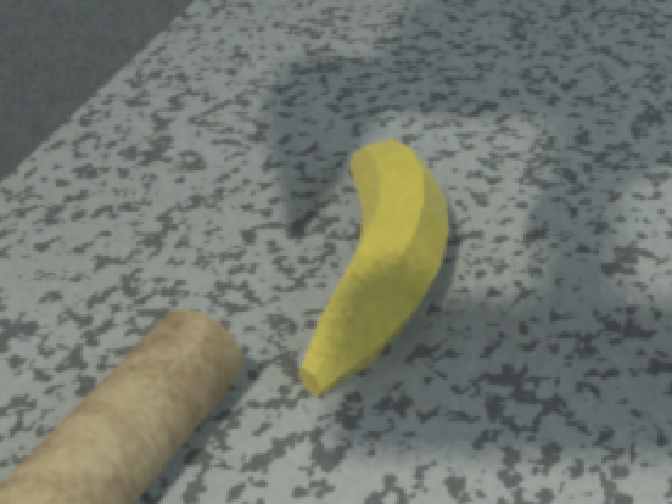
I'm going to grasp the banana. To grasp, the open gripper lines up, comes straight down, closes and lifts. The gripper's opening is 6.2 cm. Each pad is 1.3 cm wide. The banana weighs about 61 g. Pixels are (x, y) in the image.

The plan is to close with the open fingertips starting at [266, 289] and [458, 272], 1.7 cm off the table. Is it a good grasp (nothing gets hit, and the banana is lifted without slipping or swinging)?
No
